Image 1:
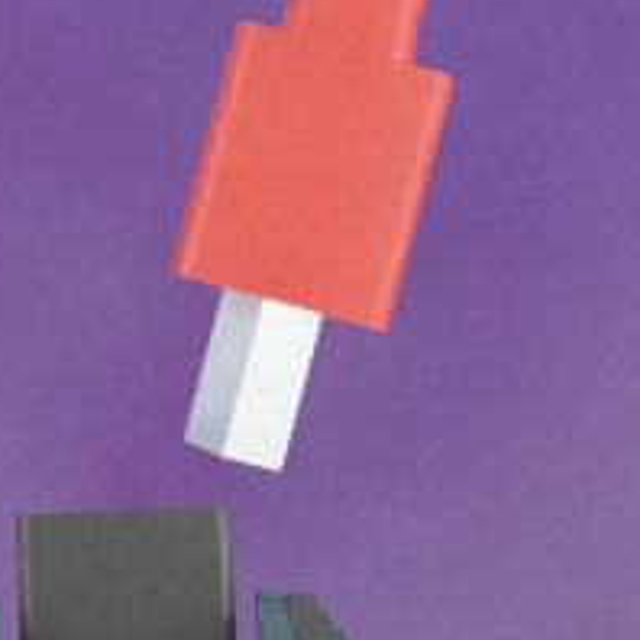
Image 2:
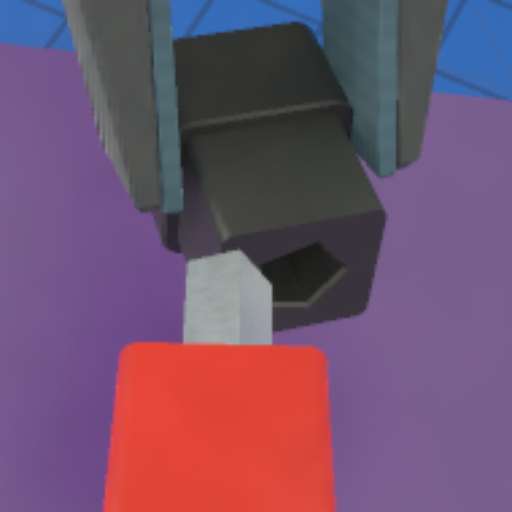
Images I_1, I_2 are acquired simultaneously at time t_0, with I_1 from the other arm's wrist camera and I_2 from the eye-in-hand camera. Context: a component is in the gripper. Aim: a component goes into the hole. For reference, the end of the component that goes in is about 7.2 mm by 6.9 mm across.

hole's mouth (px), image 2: [298, 278]
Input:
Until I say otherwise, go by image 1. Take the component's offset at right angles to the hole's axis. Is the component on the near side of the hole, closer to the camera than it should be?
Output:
Yes
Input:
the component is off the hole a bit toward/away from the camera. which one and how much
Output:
toward, 5.6 mm
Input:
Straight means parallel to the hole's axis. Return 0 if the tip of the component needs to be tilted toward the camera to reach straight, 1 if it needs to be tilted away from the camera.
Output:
0
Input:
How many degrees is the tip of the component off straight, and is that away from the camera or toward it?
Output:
8°, away from the camera
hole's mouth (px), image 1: [122, 511]
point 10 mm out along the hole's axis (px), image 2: [335, 367]
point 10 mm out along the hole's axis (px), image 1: [117, 373]
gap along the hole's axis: 3.4 mm
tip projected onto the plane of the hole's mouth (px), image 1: [238, 505]
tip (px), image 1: [235, 455]
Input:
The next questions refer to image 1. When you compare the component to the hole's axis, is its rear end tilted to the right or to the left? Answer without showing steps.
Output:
right
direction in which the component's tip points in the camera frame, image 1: [-0.26, 0.96, -0.04]
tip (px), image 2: [225, 281]
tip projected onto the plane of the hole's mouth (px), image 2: [213, 250]
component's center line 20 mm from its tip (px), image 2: [220, 470]
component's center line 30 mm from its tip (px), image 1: [345, 43]
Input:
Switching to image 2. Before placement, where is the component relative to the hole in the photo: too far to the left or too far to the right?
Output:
It's too far to the left.
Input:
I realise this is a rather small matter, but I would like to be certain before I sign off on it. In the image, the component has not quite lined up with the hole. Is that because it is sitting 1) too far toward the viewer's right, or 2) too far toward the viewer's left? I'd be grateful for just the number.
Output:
2
